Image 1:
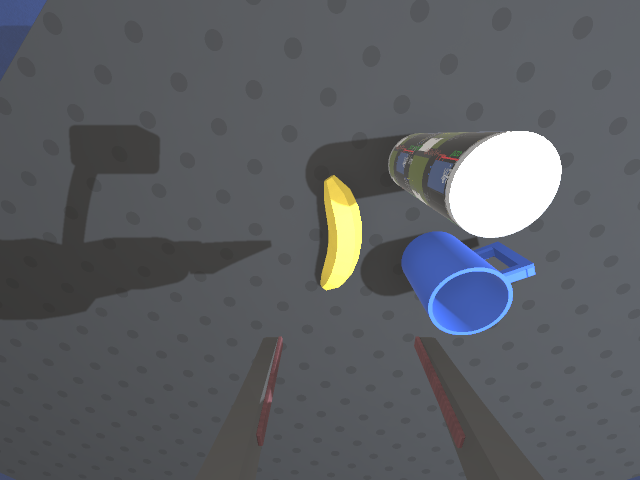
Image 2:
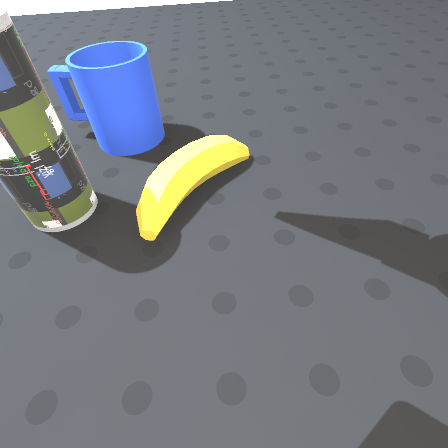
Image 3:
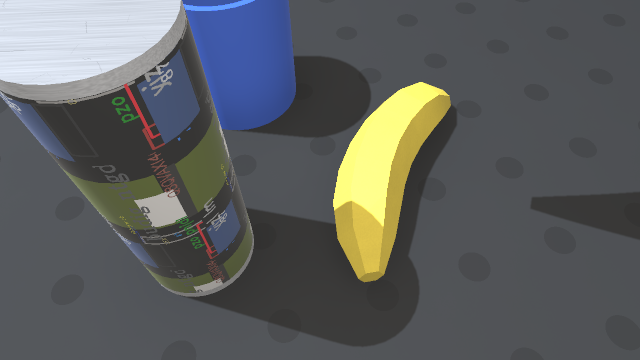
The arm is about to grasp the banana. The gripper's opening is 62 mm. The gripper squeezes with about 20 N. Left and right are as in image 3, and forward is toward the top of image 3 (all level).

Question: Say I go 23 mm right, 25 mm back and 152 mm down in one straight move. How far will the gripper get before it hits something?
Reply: About 144 mm
